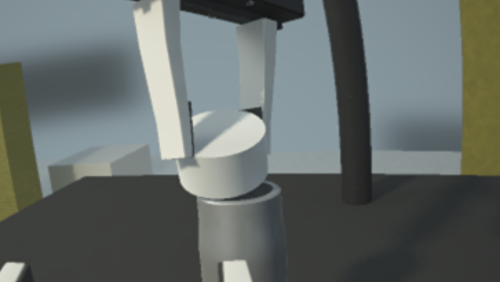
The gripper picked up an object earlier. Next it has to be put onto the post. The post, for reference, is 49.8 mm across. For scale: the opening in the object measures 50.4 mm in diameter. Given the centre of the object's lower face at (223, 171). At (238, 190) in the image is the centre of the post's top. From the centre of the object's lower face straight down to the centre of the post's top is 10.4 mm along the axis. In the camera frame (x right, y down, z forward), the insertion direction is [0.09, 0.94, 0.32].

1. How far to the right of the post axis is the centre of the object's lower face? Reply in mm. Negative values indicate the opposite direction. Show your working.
Leading end at (223, 171), post at (238, 190)
Gap along the axis ≈ 10.4 mm
Pushed straight on, it lands at (225, 188)
Its miss has a component of 13.1 px left
Scale that way ≈ 1.68 px/mm
Offset = 13.1 / 1.68 = 7.8 mm
=> -7.8
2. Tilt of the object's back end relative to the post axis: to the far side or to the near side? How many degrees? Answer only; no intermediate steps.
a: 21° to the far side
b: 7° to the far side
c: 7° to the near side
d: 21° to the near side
d
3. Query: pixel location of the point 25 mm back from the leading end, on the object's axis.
(218, 135)
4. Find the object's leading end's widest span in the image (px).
89 px
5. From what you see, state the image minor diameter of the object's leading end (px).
50 px
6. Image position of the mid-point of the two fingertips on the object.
(219, 156)
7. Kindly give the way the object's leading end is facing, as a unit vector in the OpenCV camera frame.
[0.14, 0.76, 0.63]
